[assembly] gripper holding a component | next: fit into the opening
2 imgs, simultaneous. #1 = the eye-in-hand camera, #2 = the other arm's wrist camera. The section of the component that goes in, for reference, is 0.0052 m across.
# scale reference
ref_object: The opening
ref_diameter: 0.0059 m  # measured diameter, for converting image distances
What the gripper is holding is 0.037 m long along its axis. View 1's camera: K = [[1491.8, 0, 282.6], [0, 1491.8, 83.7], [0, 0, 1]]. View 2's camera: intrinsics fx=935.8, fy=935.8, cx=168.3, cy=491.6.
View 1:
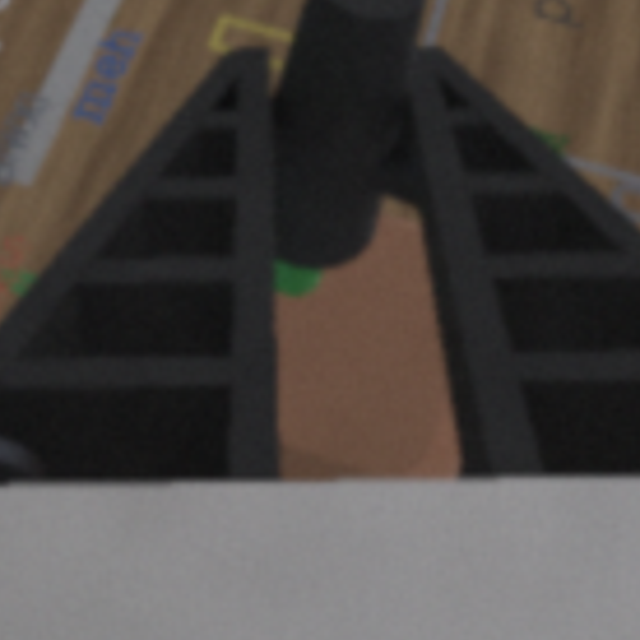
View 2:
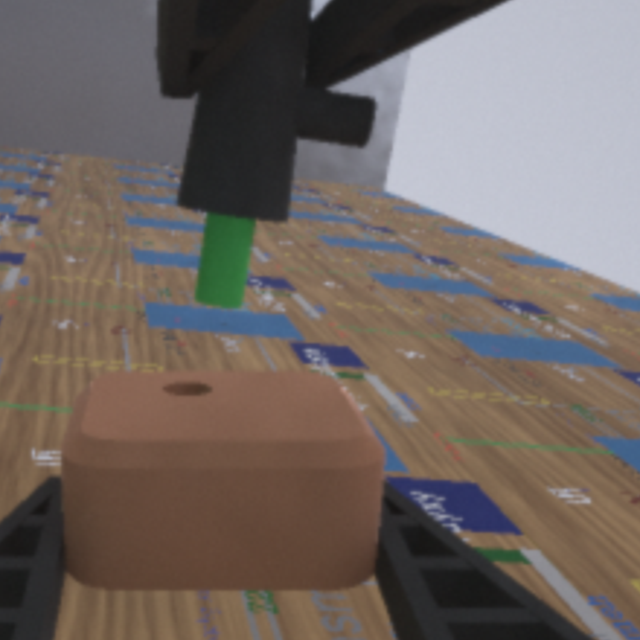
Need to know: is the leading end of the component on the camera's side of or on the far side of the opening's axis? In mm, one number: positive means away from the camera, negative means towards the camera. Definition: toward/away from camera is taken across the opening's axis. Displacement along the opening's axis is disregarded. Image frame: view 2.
-8.6
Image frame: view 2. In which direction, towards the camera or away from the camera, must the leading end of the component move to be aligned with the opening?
Away
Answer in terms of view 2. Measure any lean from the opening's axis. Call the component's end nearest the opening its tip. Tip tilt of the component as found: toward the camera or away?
As found, the tip is tilted 3° toward the camera.
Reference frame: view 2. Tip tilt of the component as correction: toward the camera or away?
As correction, the tip should be tilted 3° away from the camera.
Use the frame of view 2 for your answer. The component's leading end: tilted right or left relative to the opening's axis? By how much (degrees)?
Left, 8 degrees
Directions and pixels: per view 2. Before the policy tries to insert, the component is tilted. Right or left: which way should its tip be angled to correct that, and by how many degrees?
Right, 8 degrees
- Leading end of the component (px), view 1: [291, 272]
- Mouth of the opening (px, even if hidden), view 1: [292, 262]
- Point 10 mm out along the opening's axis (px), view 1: [293, 201]
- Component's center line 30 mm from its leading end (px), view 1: [353, 45]
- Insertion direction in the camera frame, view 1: [0.00, 0.66, 0.75]
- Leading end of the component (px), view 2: [217, 303]
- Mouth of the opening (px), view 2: [187, 388]
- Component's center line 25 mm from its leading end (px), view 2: [257, 46]
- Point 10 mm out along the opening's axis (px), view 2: [188, 305]
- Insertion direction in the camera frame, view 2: [0.00, 0.93, 0.38]
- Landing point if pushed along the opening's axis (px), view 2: [215, 410]
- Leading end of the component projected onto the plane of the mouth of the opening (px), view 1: [290, 344]
